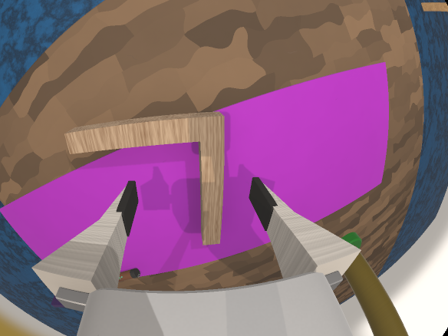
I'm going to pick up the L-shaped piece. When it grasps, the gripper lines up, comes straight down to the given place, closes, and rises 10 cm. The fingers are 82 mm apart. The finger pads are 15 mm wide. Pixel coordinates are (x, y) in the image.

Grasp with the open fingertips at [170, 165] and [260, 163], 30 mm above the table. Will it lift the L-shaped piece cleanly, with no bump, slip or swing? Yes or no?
No
